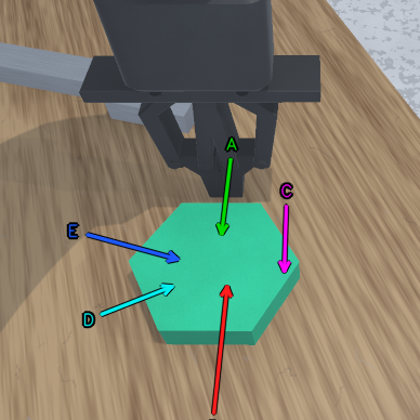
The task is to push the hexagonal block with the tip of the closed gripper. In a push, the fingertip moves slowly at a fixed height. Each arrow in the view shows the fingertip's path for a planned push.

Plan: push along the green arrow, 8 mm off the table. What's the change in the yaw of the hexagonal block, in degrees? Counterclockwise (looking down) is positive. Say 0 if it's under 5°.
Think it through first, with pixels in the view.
The push goes from [230, 159] to [221, 233].
In the view, it goes mostly down.
The center of mass is at [216, 269].
The push's line passes through the center of mass.
Pushing down, through the center of mass, slides it with almost no turn.
Answer: 0
